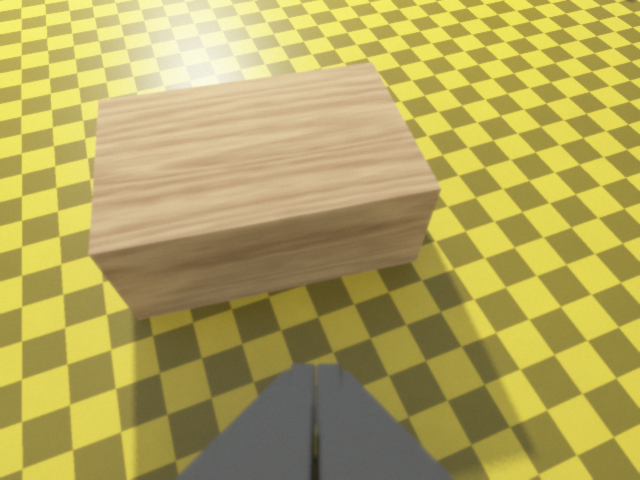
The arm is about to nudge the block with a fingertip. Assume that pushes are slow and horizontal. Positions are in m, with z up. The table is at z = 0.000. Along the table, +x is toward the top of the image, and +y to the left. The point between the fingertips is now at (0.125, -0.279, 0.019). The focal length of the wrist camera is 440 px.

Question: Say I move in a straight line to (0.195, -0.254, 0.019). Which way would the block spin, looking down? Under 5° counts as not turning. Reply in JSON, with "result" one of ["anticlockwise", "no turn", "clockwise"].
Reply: {"result": "clockwise"}
